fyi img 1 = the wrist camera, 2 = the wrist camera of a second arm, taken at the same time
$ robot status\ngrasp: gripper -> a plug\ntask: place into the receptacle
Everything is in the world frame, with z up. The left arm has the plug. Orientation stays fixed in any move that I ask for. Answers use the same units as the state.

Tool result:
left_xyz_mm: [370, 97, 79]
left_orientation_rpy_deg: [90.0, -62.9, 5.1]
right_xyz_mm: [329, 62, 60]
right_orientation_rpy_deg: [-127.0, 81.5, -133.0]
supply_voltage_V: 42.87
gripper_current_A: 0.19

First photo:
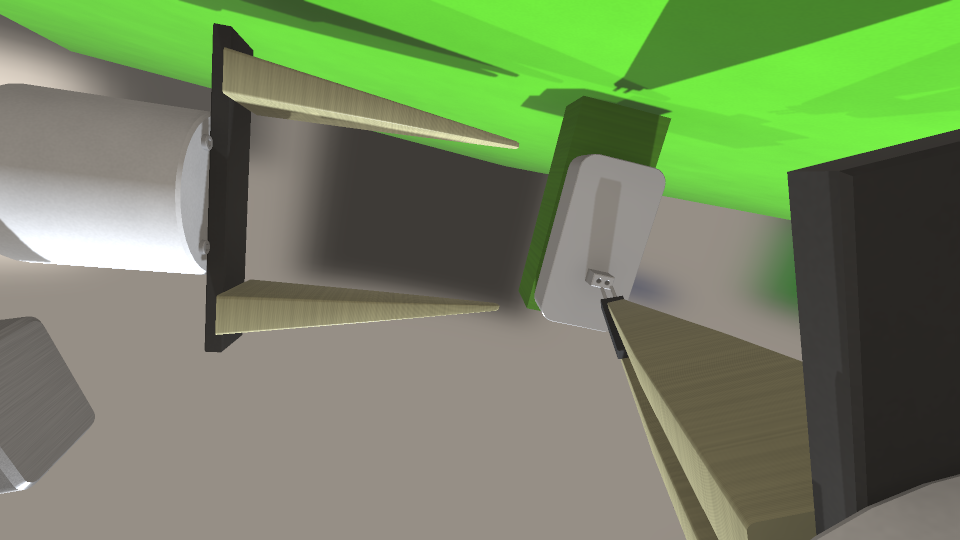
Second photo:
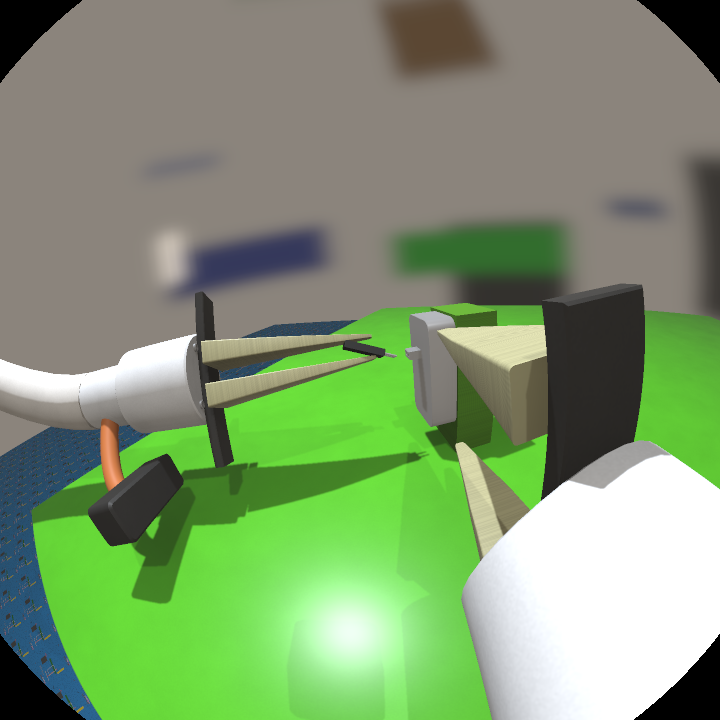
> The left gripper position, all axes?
[370, 97, 79]
